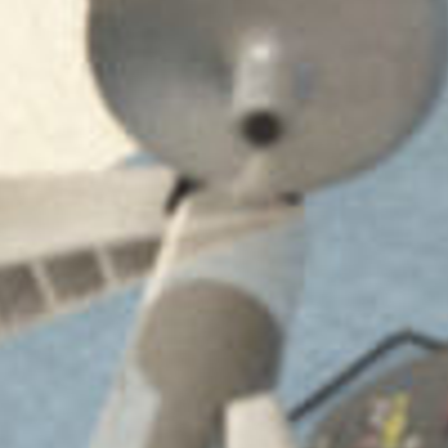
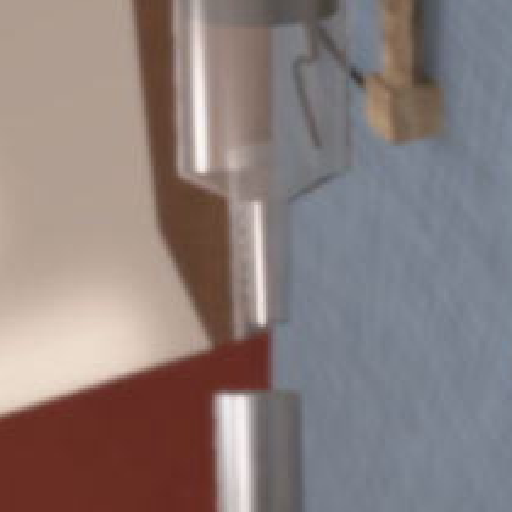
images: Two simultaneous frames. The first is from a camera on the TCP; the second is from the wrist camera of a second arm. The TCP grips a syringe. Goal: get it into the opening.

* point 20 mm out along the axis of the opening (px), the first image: [257, 213]
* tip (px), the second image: [269, 321]
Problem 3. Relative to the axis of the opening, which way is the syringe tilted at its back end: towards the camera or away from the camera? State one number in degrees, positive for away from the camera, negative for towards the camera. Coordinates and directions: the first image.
3
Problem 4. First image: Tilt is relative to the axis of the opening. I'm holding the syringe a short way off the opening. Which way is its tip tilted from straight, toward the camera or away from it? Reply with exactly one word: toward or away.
toward
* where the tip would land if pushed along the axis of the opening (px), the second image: [272, 390]
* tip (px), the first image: [263, 167]
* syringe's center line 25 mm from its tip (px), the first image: [227, 287]
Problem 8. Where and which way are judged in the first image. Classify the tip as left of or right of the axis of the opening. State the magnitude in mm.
0.5 mm right
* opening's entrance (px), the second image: [257, 391]
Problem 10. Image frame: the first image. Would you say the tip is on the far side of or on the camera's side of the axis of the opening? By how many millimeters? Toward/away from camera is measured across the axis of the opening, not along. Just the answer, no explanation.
1.4 mm to the far side
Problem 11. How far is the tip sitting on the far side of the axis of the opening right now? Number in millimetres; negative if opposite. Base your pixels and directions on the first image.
1.4
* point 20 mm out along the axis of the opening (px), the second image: [251, 201]
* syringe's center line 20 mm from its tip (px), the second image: [264, 130]
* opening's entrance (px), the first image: [262, 130]
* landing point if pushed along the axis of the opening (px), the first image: [265, 138]
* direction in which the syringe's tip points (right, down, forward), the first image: [0.18, -0.76, 0.62]
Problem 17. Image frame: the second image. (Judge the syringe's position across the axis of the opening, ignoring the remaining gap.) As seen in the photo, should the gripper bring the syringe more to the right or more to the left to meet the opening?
It should bring it more to the left.
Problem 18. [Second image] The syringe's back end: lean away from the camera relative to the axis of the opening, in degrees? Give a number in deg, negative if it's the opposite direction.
-9
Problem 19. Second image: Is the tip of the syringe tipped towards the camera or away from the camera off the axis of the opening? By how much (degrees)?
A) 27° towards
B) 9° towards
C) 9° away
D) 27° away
C
